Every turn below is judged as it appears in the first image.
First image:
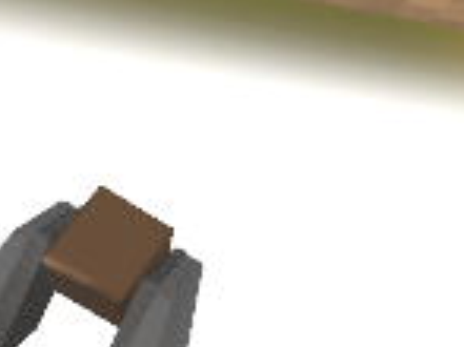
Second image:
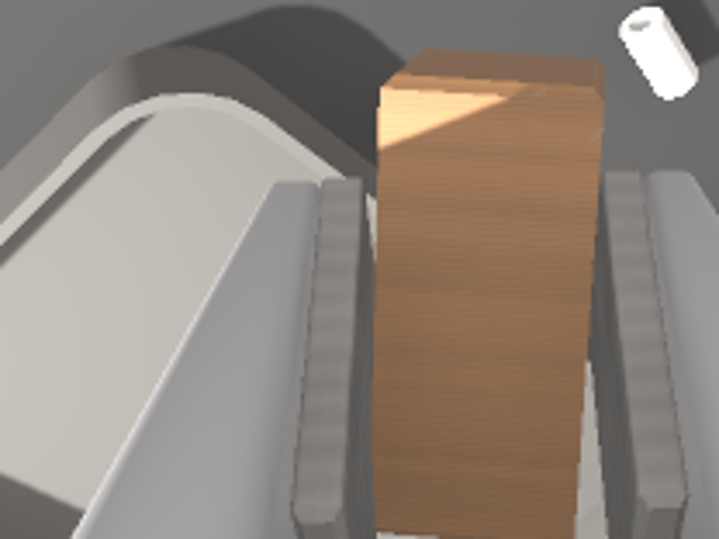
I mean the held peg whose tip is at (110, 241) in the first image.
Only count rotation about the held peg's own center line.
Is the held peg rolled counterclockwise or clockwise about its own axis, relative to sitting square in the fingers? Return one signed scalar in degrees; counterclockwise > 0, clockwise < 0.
-6
